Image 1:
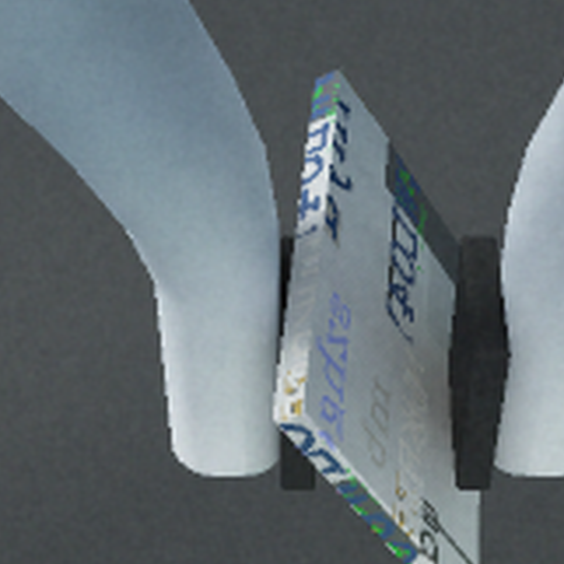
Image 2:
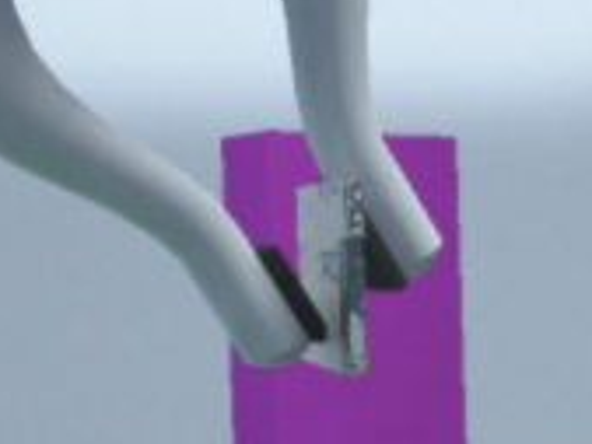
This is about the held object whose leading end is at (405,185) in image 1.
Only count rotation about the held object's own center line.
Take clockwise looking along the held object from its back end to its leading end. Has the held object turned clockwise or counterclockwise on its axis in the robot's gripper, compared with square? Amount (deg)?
31 deg counterclockwise
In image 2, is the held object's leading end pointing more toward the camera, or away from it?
Toward
